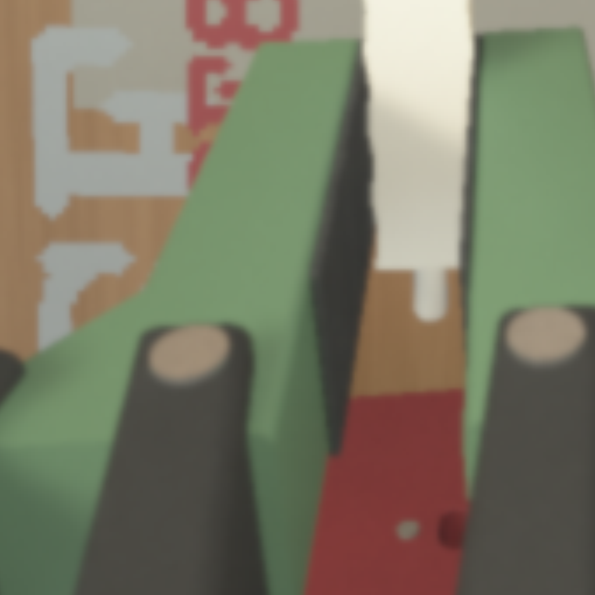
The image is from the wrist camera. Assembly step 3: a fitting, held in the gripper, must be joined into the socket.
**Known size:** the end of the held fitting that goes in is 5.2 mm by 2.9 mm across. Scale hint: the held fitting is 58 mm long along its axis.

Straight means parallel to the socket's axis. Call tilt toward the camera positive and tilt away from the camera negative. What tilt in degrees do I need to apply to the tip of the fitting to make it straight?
+9°

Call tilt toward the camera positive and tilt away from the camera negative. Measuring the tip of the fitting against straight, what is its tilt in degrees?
-9°

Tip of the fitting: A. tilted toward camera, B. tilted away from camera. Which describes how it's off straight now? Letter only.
B

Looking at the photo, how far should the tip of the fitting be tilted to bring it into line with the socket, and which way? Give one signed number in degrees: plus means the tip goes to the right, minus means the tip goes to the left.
2°

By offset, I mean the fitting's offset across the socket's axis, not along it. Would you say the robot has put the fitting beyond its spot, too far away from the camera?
Yes

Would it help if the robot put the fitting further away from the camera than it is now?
No

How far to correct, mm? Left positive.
-0.9 mm

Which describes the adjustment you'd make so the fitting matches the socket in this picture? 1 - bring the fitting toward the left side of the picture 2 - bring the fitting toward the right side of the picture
2

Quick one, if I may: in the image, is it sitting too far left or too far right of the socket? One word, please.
left
